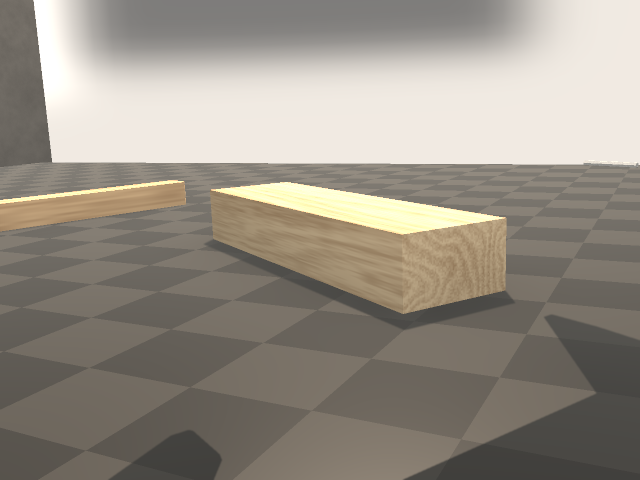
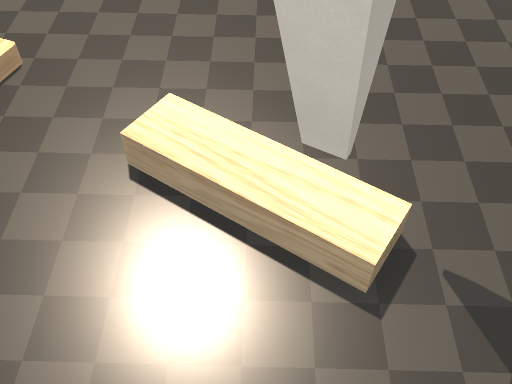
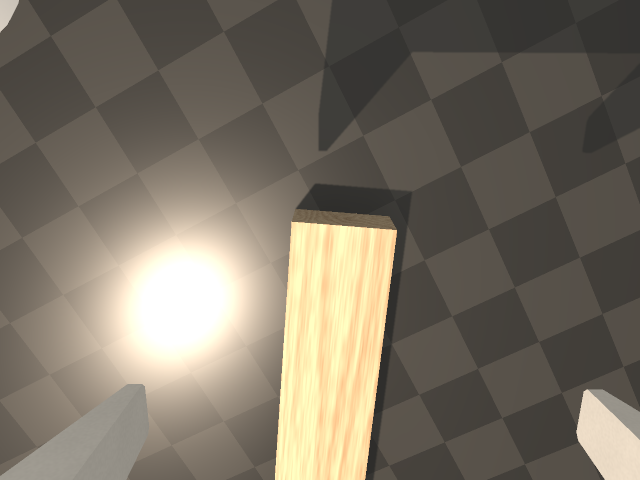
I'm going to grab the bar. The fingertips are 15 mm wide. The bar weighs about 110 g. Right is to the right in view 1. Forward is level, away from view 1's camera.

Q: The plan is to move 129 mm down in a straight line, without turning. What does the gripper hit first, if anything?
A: The table
